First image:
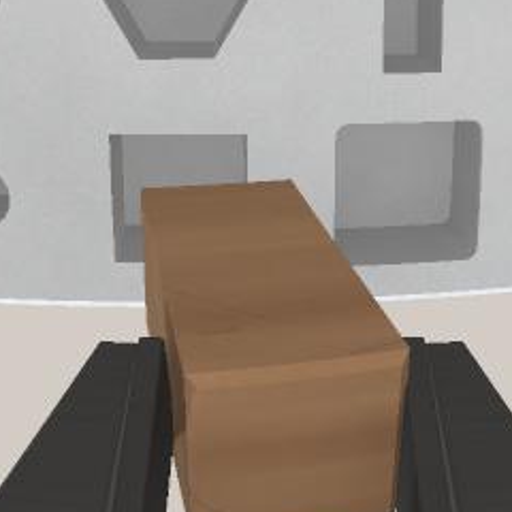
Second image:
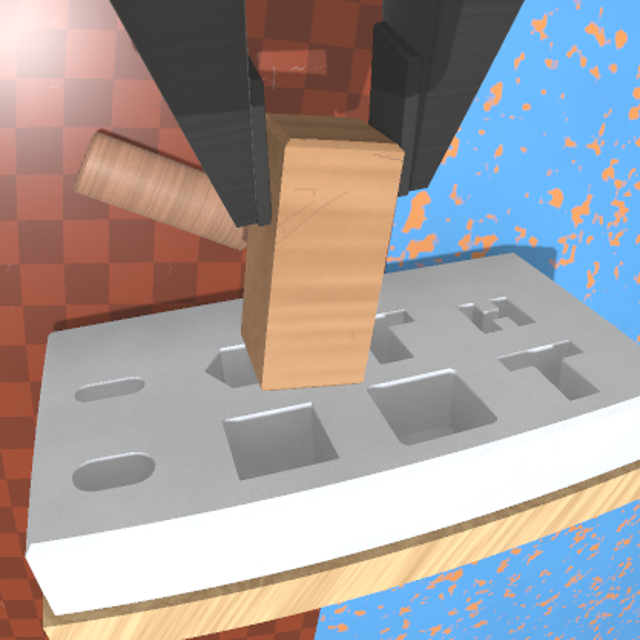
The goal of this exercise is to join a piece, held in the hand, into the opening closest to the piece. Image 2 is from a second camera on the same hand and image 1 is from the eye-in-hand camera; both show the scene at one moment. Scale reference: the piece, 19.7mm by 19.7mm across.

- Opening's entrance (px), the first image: (179, 200)
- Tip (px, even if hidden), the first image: (216, 249)
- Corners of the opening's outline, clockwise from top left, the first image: (109, 134), (247, 134), (248, 262), (114, 262)
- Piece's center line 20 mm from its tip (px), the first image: (244, 321)
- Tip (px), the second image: (298, 361)
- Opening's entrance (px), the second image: (277, 438)
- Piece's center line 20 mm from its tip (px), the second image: (310, 269)
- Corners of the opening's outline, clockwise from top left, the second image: (221, 420), (311, 402), (339, 458), (239, 480)
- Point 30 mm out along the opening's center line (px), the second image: (265, 314)
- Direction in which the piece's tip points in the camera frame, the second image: [-0.12, 0.87, 0.48]
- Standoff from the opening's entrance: 19 mm
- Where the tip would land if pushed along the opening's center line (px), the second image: (304, 435)
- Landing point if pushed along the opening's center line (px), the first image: (215, 205)

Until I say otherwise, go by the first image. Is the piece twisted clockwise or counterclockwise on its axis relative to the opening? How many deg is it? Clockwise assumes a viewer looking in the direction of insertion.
0°

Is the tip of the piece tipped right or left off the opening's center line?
Left

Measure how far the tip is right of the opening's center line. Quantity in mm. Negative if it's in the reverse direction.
6

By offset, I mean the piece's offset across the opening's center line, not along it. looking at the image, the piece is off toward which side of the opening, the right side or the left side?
the right side

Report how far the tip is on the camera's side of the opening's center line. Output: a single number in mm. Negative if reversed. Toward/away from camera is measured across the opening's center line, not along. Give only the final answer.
0

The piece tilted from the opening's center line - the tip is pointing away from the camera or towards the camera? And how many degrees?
3° towards

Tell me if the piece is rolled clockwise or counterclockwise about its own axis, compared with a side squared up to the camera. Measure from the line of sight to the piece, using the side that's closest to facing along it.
Clockwise

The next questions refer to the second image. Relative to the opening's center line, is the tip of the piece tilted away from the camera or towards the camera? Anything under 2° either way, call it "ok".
ok
